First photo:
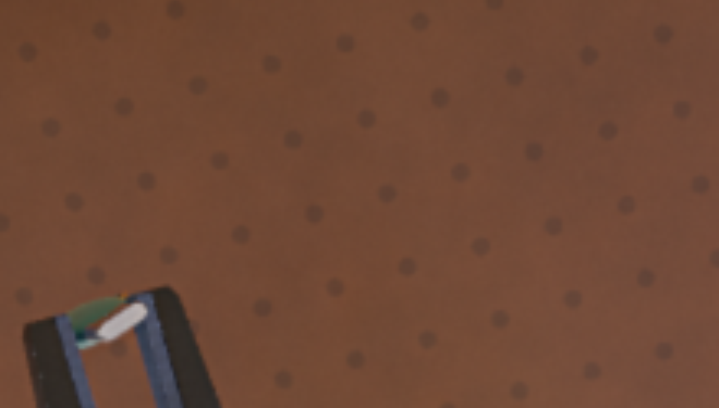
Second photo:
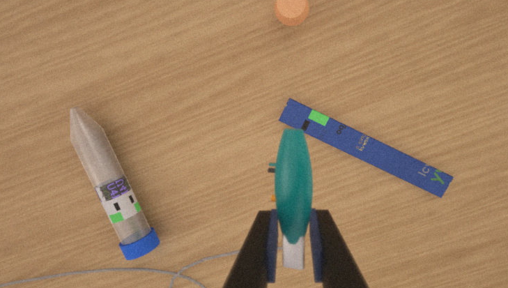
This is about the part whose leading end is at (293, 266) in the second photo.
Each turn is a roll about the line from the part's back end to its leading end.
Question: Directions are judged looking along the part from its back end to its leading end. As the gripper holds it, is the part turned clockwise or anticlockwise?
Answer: clockwise
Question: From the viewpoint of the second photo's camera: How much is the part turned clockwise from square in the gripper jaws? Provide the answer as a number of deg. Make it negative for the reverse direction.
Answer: +18
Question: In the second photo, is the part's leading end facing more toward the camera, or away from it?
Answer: away
